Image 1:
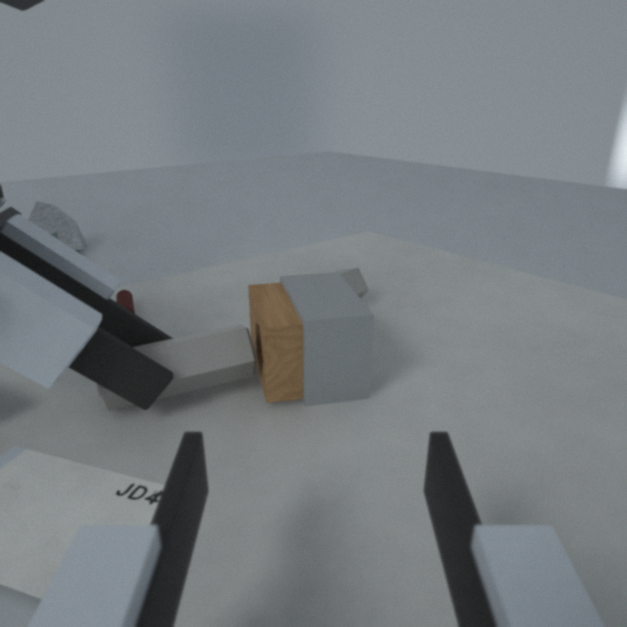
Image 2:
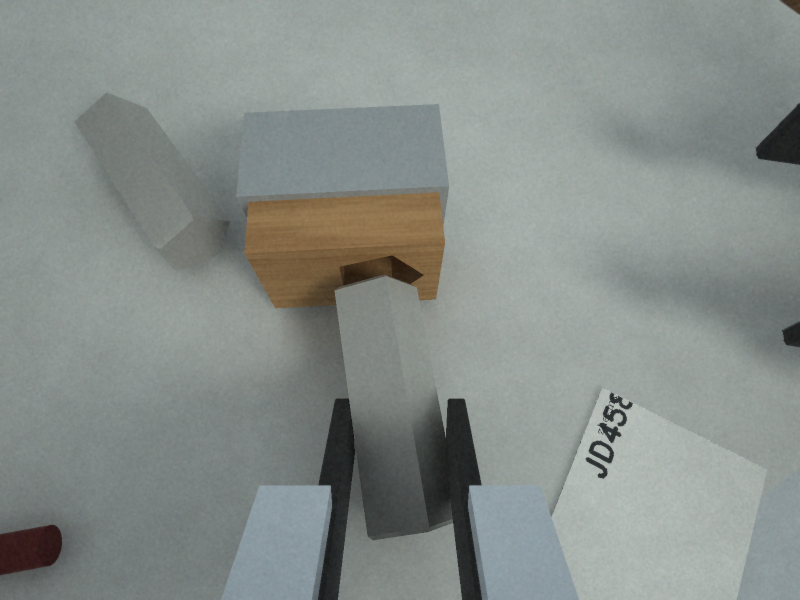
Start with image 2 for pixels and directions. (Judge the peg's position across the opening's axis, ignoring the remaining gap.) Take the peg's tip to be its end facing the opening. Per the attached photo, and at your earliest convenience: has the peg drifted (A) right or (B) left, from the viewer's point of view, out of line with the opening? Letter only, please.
B
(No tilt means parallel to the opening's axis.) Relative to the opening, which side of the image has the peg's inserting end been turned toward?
Left
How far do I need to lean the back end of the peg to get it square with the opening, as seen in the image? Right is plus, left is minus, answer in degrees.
-6°
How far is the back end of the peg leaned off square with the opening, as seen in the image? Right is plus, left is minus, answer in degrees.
6°
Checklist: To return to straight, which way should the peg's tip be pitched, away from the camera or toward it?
The tip should be pitched 5° away from the camera.
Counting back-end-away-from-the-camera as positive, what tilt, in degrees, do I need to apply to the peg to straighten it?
-5 degrees
